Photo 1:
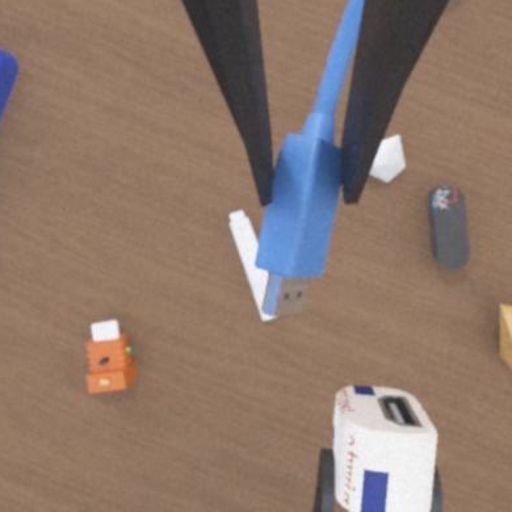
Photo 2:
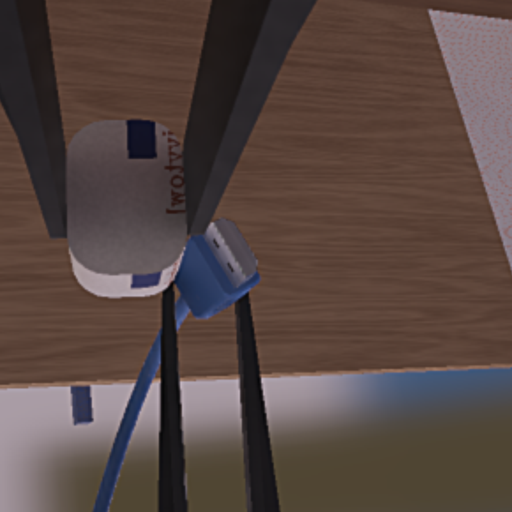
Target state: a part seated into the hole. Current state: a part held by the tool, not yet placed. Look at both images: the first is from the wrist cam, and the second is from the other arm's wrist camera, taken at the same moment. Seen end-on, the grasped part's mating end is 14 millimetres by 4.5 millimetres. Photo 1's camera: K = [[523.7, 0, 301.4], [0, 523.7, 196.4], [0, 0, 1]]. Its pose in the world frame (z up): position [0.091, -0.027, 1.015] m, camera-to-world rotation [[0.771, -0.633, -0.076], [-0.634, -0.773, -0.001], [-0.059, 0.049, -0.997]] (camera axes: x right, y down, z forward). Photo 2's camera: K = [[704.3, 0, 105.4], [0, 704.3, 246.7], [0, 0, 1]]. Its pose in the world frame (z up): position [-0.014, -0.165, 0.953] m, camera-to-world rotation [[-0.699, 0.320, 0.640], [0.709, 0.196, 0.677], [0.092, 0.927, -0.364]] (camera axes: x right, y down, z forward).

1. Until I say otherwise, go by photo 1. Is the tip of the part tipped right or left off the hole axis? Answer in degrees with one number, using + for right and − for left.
-7

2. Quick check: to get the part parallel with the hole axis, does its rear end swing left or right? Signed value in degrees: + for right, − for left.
-7

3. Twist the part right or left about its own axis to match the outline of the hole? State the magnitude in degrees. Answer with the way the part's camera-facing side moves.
28 degrees right

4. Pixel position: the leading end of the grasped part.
(280, 311)

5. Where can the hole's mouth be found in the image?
(397, 409)

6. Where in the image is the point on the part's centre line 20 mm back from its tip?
(299, 223)

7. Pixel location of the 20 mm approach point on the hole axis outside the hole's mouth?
(405, 318)

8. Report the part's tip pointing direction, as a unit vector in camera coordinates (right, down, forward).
[-0.21, 0.98, -0.02]

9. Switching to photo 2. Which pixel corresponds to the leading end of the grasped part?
(237, 245)

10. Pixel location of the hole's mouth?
(108, 230)

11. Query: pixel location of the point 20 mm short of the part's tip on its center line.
(213, 270)

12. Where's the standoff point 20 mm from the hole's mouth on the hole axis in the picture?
(109, 261)

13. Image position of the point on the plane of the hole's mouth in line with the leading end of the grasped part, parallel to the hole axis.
(254, 214)

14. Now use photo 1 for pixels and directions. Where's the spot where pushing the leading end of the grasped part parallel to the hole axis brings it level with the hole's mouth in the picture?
(272, 394)
